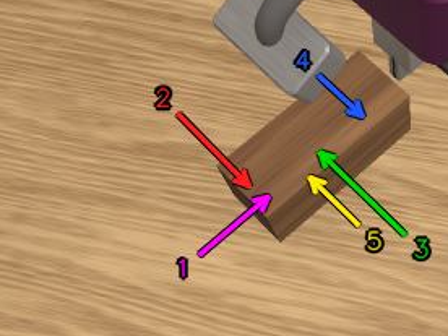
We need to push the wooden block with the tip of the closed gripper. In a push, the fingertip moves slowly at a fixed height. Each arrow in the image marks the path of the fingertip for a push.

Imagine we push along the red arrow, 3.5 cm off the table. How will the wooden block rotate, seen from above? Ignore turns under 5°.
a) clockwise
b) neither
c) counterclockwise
c
